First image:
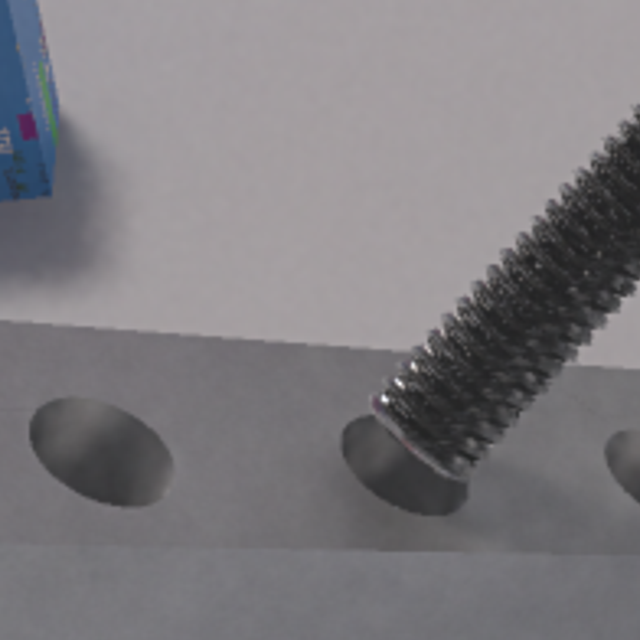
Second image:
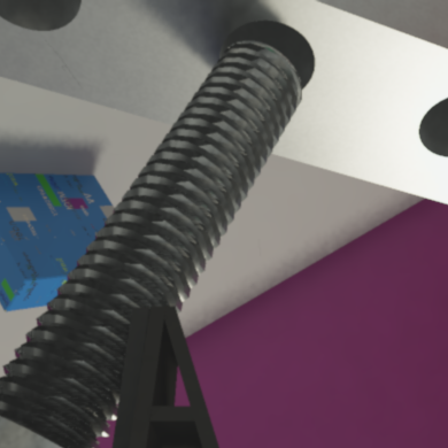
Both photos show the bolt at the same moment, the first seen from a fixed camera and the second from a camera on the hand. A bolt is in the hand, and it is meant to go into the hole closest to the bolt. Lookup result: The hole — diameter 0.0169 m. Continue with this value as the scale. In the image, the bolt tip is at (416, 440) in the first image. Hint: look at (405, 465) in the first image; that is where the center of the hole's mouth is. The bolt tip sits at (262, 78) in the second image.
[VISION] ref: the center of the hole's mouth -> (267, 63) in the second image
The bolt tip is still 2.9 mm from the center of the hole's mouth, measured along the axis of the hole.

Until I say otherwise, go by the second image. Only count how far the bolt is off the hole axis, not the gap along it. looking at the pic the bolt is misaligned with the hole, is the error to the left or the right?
to the left
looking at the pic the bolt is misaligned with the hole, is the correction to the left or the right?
to the right
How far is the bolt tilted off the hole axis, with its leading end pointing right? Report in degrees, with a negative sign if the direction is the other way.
22
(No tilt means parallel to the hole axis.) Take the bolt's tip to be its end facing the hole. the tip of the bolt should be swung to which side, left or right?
left
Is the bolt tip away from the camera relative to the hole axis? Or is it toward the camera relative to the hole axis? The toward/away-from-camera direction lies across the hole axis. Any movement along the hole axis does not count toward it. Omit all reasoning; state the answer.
Away
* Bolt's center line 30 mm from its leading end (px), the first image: (588, 250)
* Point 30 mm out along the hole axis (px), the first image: (530, 276)
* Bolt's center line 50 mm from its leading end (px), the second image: (121, 300)
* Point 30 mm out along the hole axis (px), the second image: (263, 192)
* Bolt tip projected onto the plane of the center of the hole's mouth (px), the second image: (262, 67)
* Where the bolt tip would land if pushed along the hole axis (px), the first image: (405, 457)
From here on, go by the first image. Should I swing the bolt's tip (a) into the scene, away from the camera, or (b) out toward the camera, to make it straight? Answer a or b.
a
